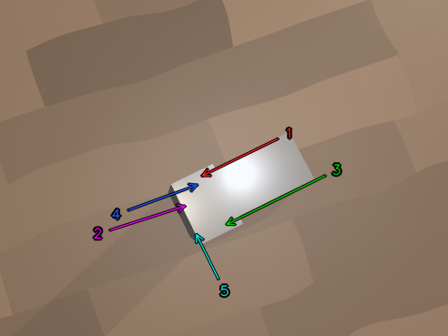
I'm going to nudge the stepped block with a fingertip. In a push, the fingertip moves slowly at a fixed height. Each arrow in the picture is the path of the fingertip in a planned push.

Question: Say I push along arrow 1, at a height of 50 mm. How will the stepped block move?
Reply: It slides, and turns counterclockwise by about 15° (seen from above).
